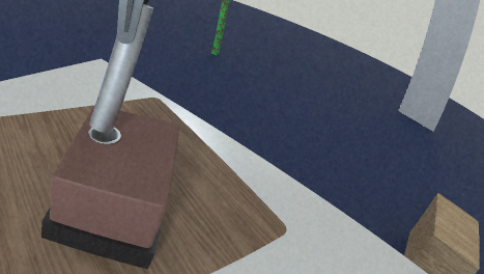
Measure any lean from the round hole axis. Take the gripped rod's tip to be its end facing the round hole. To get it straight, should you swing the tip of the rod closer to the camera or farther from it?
farther
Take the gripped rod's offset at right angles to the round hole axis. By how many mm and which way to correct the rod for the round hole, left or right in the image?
3.9 mm right
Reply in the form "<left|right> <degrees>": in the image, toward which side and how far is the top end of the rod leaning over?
right 10
